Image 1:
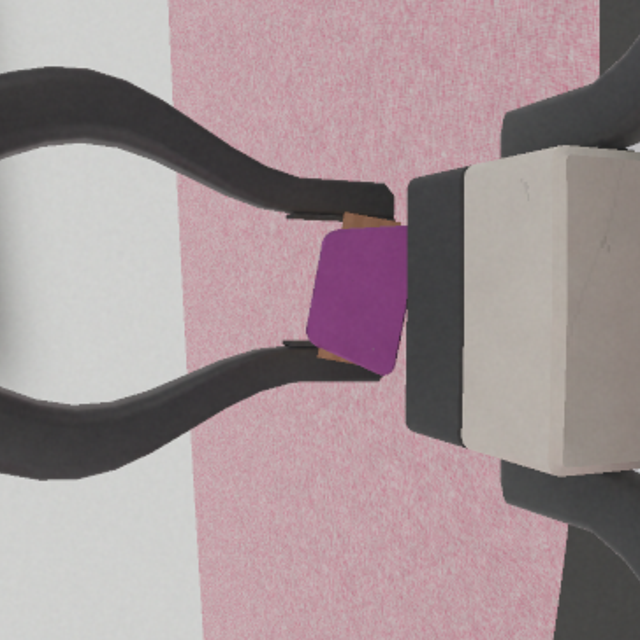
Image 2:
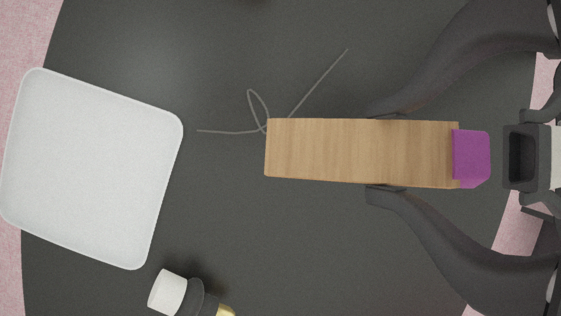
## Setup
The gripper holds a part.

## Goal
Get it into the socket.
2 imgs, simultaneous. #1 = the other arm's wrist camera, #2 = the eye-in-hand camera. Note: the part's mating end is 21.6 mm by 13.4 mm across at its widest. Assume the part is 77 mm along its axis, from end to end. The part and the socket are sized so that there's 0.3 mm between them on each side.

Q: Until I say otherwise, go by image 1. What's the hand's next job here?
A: Tilt the part's back end 3° toward the bottom of the picture and 21° nearer to the camera, pivoting on its leading end. Turn it 10° clockwise, as seen from its back end. Shift the part 0.9 mm toward the bottom of the picture and 2.3 mm further from the camera. Then push it straight in.
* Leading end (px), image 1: (361, 294)
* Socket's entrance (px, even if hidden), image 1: (486, 305)
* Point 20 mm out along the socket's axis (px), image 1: (410, 302)
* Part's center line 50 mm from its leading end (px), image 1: (354, 279)
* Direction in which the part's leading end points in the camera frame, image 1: [-0.10, 0.07, -0.99]
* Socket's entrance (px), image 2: (520, 157)
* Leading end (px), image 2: (481, 157)
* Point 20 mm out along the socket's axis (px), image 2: (494, 158)
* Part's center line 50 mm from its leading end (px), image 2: (347, 151)
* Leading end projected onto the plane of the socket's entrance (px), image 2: (524, 155)
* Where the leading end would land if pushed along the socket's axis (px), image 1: (468, 297)
